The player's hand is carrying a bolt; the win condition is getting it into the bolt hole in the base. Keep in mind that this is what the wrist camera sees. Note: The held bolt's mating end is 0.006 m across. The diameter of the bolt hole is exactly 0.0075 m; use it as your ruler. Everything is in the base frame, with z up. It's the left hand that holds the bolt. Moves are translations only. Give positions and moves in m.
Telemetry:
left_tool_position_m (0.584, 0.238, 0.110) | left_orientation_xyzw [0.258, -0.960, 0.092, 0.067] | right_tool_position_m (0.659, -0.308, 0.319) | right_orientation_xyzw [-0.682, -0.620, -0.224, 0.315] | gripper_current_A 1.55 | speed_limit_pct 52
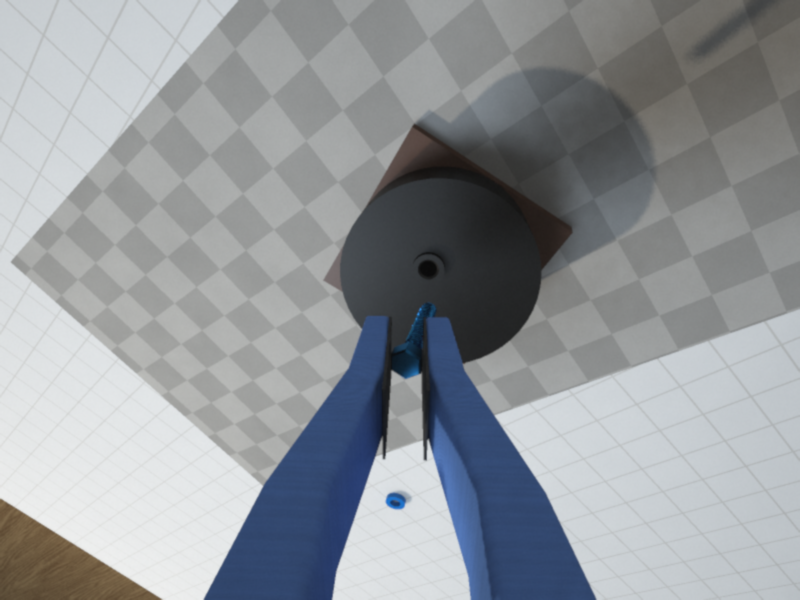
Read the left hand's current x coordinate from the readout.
0.584
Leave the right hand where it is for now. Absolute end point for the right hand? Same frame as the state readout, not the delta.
(0.659, -0.308, 0.319)
